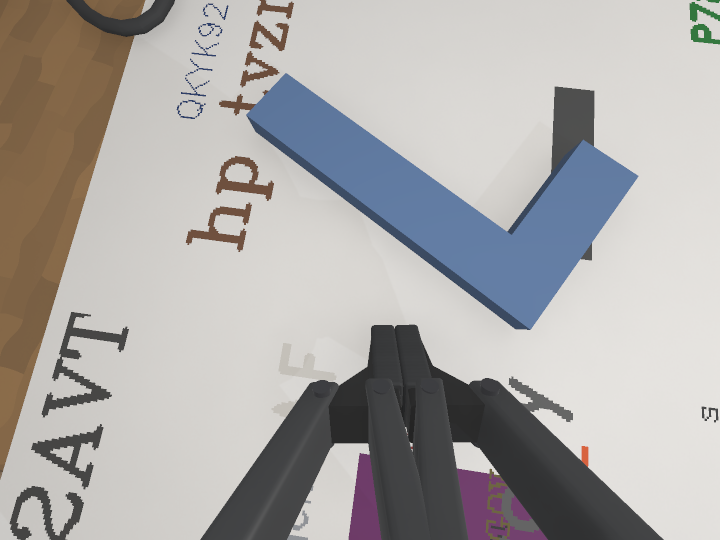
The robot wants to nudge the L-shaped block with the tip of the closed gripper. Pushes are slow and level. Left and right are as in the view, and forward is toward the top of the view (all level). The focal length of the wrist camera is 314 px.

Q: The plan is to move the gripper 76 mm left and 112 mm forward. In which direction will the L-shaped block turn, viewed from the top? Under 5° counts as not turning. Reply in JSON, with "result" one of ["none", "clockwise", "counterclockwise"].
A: {"result": "none"}
